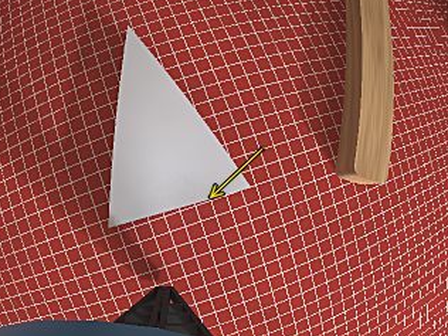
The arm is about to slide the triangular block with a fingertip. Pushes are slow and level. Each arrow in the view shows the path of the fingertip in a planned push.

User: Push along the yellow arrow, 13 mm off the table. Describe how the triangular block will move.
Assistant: It slides, and turns clockwise by about 25° (seen from above).
